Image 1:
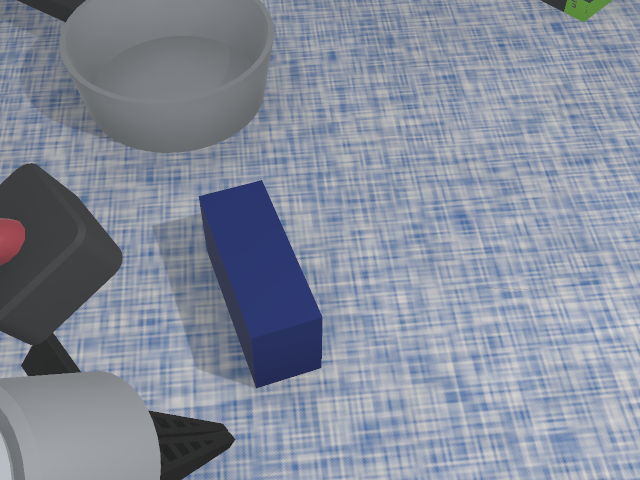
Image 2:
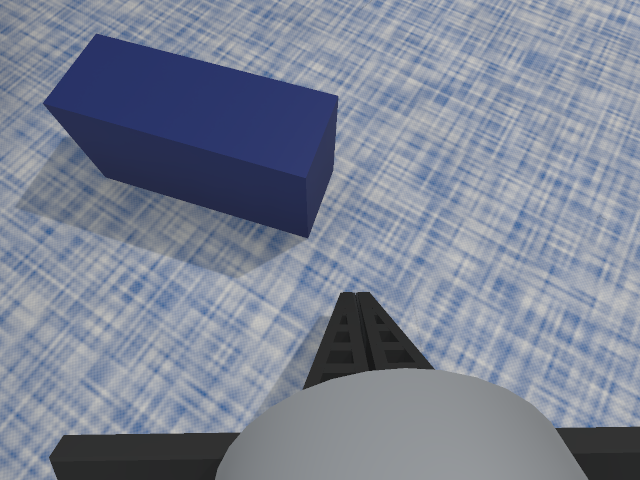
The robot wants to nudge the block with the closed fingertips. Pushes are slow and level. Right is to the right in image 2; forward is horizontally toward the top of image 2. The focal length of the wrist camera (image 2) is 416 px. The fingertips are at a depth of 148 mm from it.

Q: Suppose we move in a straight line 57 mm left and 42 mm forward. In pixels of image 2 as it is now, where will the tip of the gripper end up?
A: (206, 195)

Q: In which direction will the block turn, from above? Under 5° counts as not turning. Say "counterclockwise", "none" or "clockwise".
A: none
